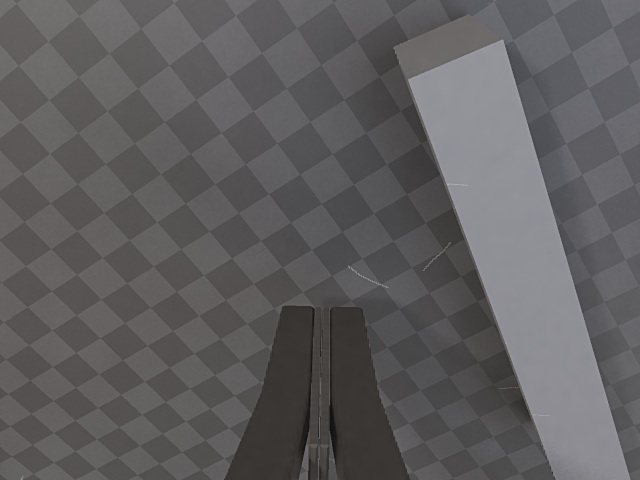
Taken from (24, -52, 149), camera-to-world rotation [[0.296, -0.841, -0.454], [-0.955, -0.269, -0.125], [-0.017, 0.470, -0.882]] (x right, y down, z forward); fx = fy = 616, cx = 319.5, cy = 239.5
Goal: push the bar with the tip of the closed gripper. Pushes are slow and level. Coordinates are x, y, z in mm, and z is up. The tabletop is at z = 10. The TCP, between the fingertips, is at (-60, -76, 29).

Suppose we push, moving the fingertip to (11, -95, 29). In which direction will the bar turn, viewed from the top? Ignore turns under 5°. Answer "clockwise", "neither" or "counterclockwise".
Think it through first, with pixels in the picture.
The push goes from (321, 323) to (525, 58).
In the picture, it goes mostly up.
The center of mass is at (522, 285). Projected to the push's height, it's at (527, 294).
The push's line passes left of the center of mass.
Pushing up, left of the center of mass, turns it clockwise.
Answer: clockwise
